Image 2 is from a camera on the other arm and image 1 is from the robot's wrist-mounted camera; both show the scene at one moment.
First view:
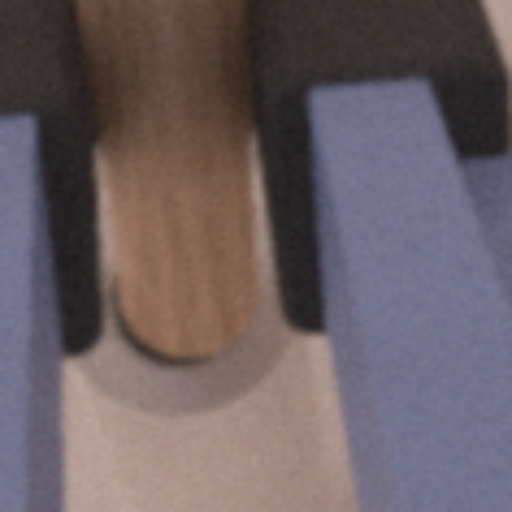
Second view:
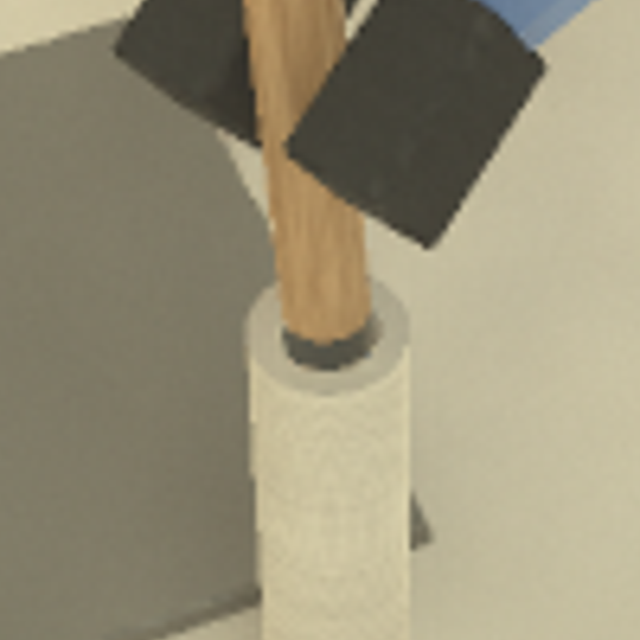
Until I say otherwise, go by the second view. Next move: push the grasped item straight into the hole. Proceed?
Not yet. Tilt the grasped item's upper end 3° right and 2° toward the camera, pivoting on its bottom. Shift the grasped item 1.0 mm toward the camera. Then slide it straight in.
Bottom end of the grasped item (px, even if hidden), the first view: (190, 298)
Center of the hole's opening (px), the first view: (177, 293)
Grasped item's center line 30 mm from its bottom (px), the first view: (163, 16)
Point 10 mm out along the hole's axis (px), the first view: (157, 213)
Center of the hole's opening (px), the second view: (328, 330)
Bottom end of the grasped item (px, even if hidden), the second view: (327, 315)
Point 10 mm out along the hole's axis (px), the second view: (326, 252)
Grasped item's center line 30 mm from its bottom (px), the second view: (300, 58)
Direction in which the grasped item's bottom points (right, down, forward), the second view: [0.00, 0.67, 0.75]
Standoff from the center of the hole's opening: 0.8 mm
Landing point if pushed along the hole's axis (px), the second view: (327, 321)
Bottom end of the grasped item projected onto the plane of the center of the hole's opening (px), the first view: (191, 304)

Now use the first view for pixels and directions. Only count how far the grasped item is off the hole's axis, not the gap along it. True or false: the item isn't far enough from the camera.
True

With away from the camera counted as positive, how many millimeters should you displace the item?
0.8 mm
